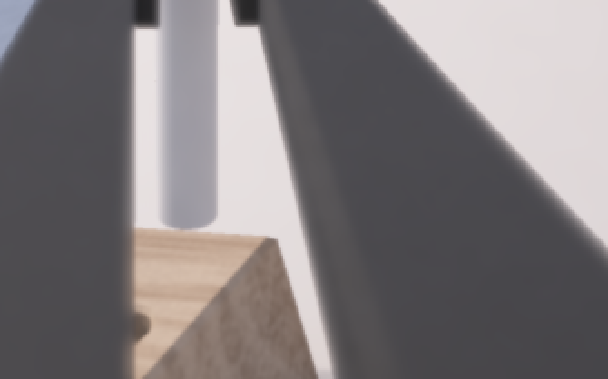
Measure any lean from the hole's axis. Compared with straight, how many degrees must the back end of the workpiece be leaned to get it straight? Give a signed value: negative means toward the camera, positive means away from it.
+5°

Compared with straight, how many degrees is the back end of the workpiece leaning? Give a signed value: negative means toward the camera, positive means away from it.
-5°

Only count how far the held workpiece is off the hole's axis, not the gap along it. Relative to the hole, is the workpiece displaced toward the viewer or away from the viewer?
Toward the viewer

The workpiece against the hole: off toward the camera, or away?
toward the camera

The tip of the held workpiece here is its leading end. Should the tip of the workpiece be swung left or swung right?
It should be swung right.

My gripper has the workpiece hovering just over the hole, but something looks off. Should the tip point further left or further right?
Further right.

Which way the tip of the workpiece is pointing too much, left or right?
It points too much to the left.

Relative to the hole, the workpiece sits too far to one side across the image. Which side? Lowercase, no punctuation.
right

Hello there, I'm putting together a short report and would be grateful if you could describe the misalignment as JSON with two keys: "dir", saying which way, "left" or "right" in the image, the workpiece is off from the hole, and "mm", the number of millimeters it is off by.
{"dir": "right", "mm": 13}

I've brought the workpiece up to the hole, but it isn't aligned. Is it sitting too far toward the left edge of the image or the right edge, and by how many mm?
The right edge, 13 mm
